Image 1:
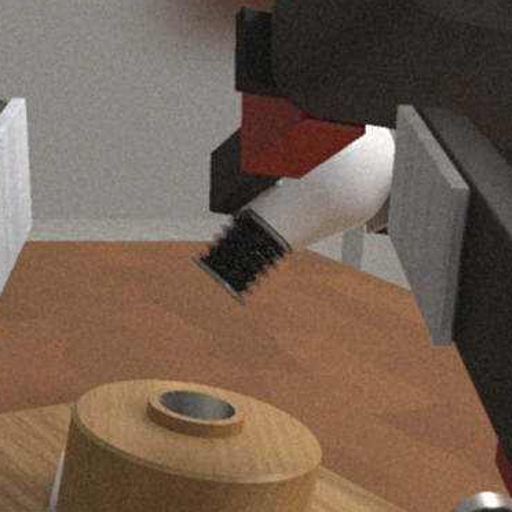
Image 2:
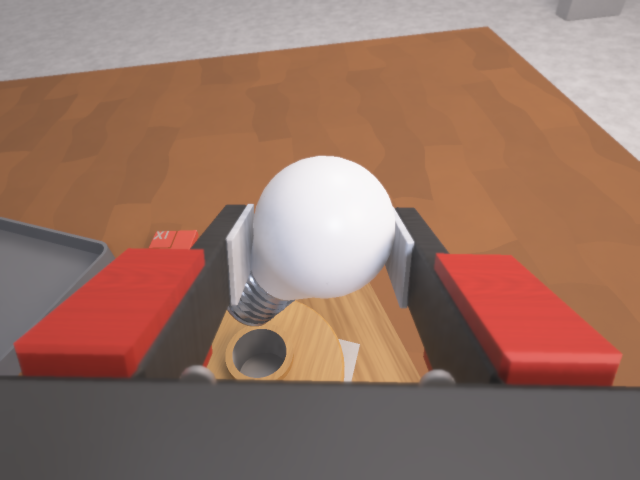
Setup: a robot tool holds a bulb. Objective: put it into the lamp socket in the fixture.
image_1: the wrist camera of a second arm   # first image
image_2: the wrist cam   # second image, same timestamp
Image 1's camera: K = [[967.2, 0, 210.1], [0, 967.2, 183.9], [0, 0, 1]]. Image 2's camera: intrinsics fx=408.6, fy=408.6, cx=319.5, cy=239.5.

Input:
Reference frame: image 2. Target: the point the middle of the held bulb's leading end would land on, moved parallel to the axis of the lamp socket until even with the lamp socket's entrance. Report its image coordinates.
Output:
x=258, y=350

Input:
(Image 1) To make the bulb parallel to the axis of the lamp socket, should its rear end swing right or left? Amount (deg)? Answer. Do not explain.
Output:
left, 32°

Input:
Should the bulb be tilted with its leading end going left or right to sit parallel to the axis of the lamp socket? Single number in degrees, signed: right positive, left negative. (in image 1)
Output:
32

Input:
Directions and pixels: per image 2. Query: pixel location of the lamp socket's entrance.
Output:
x=259, y=352

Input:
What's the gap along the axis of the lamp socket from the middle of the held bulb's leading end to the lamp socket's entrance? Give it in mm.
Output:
44.1 mm

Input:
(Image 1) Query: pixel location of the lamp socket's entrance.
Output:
x=197, y=405

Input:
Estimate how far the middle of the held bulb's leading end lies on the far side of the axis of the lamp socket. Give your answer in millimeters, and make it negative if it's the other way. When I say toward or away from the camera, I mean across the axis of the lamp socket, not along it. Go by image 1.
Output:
0.4

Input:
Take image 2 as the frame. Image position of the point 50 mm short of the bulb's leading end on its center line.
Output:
x=314, y=237

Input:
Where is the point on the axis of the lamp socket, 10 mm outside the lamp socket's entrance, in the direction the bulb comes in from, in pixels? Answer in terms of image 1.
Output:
x=202, y=377

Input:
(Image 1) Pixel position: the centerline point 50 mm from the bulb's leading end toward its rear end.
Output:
x=313, y=176

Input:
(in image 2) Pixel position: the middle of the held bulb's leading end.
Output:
x=248, y=300

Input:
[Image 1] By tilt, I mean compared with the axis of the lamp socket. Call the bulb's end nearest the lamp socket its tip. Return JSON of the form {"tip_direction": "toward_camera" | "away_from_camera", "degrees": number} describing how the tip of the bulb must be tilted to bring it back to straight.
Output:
{"tip_direction": "away_from_camera", "degrees": 12}

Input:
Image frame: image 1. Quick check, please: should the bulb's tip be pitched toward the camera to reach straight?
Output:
No

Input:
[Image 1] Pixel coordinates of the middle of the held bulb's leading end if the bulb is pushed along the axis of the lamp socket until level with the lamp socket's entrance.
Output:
x=194, y=404

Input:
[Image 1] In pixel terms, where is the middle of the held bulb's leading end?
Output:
x=216, y=282

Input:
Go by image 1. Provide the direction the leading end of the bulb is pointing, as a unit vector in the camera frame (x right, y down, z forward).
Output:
[-0.68, 0.73, -0.08]

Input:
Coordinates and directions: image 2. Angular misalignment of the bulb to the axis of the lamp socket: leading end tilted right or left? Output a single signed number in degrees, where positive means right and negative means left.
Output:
-33

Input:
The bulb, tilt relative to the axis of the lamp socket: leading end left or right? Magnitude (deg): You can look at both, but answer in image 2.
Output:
left, 33°

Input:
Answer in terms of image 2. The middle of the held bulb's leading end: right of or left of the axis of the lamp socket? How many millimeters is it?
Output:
left, 0.5 mm
